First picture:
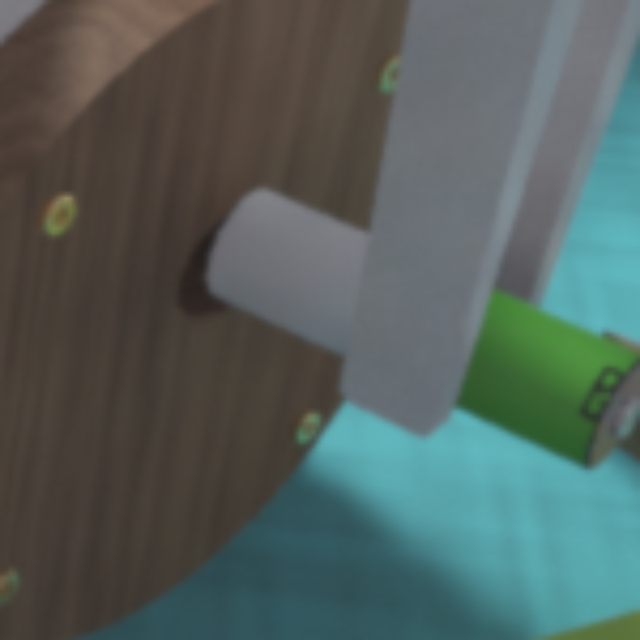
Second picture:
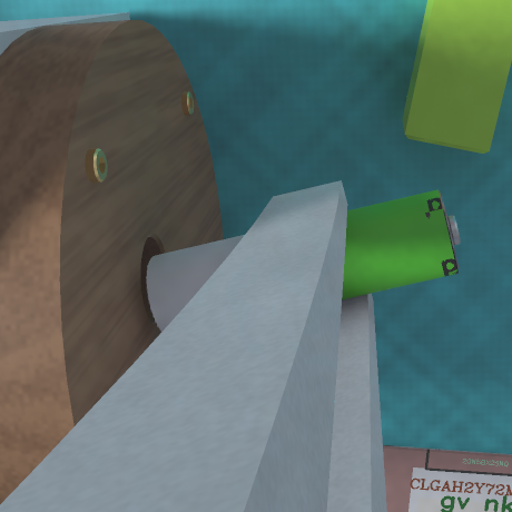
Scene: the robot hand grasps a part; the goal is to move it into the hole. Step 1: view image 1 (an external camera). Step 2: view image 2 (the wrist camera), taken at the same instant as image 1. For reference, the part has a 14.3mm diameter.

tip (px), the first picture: (238, 241)
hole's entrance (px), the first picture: (222, 267)
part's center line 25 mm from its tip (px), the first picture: (419, 324)
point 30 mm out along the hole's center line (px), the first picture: (413, 382)
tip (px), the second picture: (162, 297)
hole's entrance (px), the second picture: (155, 278)
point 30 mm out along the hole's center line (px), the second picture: (325, 267)
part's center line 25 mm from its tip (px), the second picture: (304, 264)
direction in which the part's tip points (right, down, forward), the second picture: [-0.97, 0.23, 0.06]
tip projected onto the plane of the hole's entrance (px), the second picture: (147, 297)
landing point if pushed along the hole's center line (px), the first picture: (223, 233)
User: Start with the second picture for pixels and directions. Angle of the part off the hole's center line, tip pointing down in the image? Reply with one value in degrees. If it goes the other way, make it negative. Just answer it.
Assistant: 9
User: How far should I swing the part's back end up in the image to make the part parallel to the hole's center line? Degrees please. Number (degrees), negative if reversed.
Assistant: -9
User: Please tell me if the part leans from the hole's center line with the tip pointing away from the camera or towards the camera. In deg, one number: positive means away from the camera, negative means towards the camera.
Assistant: 4
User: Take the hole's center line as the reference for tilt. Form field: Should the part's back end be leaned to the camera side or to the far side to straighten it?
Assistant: The back end should be leaned 4° to the far side.
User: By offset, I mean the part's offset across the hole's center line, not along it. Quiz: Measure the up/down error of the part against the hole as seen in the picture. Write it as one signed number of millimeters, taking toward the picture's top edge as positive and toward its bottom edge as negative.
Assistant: -3 mm
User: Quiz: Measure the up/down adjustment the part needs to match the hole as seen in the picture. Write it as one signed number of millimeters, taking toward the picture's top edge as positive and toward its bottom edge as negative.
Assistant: +3 mm
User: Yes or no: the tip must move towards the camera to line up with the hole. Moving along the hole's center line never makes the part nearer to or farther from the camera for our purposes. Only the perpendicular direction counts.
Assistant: no
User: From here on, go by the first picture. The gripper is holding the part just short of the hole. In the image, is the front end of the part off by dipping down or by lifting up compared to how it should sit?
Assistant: down
